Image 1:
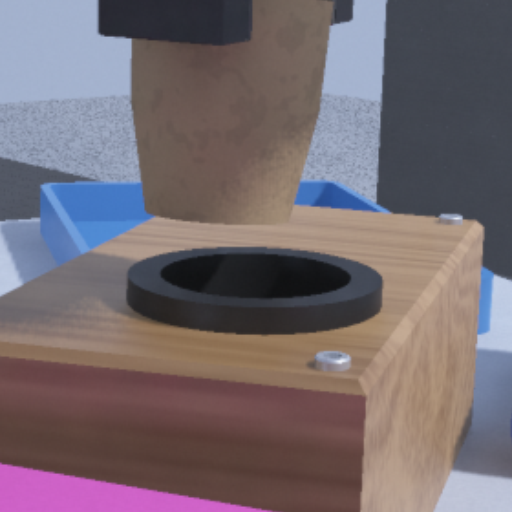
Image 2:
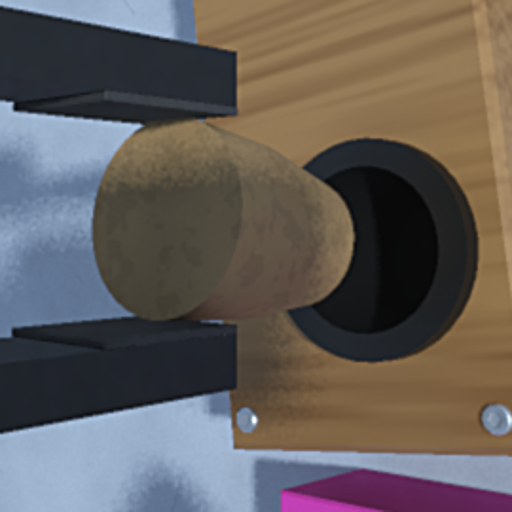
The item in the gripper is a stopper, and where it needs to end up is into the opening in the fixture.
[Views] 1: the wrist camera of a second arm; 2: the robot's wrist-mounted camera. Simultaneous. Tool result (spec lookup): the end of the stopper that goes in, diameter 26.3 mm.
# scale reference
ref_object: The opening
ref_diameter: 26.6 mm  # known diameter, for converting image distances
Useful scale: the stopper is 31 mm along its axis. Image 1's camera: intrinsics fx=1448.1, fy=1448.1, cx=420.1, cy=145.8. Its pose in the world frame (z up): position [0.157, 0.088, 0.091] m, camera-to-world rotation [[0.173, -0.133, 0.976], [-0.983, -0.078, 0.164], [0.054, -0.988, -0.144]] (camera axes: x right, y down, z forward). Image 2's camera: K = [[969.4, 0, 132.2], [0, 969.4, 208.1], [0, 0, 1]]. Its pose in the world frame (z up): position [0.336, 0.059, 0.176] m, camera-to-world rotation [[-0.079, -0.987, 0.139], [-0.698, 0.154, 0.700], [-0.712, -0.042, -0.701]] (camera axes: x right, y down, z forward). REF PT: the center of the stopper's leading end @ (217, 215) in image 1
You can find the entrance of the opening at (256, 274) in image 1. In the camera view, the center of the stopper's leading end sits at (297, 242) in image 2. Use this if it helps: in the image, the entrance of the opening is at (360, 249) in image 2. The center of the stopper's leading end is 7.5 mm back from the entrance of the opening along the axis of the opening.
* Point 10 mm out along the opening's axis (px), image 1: (259, 204)
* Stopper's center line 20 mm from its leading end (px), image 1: (228, 73)
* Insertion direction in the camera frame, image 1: [-0.05, 0.99, 0.14]
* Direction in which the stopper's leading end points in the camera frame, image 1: [-0.08, 1.00, 0.06]
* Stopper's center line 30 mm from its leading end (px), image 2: (167, 217)
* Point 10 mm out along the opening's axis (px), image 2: (324, 248)
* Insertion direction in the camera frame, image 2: [0.71, 0.04, 0.70]
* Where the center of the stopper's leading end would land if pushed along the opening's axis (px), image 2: (325, 243)
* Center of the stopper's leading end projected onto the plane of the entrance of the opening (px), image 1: (215, 267)

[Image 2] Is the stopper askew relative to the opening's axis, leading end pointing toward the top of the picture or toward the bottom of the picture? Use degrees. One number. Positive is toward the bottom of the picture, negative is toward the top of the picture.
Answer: 5.3

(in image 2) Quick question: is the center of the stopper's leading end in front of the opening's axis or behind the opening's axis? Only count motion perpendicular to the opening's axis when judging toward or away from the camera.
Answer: Behind

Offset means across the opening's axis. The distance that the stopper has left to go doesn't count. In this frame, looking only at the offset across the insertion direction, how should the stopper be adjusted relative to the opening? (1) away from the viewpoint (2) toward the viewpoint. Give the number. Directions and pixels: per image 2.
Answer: 2

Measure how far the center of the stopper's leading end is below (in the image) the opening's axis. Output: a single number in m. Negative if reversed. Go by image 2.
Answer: -0.0009

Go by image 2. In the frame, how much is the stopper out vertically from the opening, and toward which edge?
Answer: 0.9 mm, toward the top edge
